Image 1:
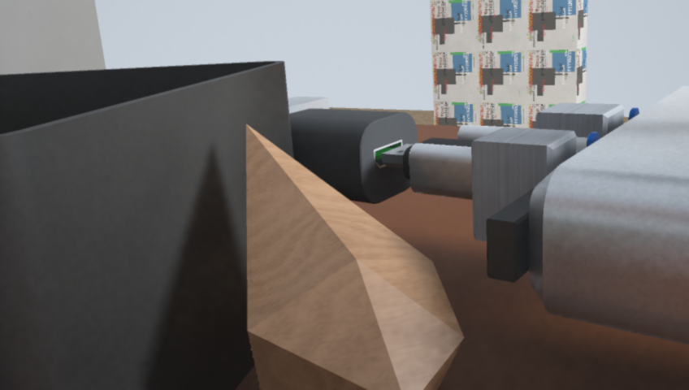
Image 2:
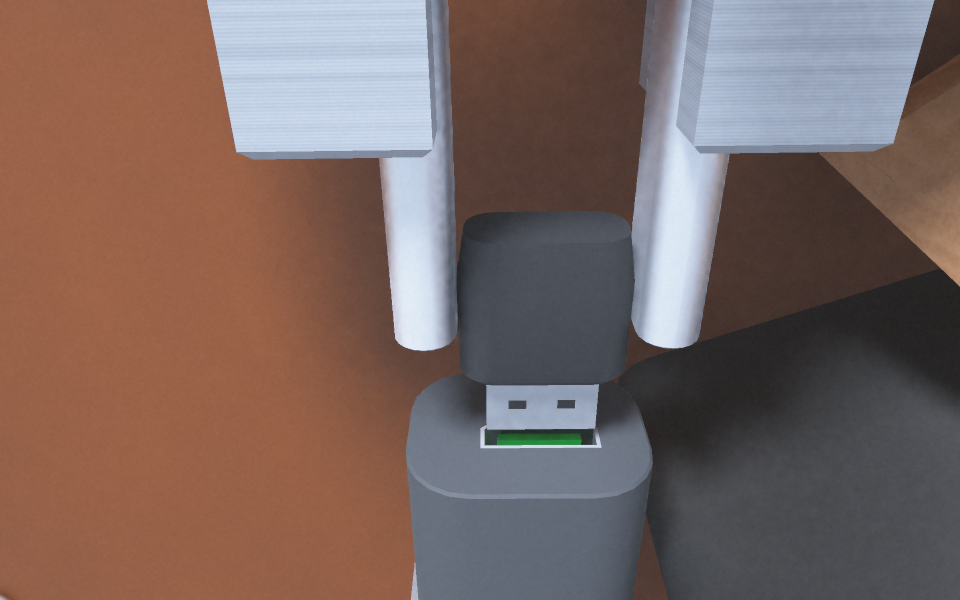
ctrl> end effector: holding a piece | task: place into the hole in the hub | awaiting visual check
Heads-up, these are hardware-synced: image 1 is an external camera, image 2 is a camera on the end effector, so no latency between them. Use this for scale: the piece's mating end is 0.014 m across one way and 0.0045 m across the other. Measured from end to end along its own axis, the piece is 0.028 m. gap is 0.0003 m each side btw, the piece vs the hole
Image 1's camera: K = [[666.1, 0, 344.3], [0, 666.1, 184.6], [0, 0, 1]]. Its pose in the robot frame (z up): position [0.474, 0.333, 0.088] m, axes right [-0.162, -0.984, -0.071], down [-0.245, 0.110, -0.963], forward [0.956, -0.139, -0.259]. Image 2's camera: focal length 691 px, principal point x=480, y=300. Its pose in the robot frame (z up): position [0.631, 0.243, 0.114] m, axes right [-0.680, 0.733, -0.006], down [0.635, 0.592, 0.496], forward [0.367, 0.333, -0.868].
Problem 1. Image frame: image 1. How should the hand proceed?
It's lined up and straight, so guide it straight in.
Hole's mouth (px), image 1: x=388, y=154
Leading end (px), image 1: x=394, y=155
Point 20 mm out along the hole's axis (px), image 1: x=446, y=159
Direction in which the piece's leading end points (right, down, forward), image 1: [-0.80, -0.10, 0.60]
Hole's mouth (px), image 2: x=539, y=432
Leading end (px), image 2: x=539, y=419
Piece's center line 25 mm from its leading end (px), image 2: x=545, y=248
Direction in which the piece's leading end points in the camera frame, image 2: [0.02, 0.87, 0.50]
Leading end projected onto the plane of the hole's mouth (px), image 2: x=539, y=431
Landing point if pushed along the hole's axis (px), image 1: x=388, y=155
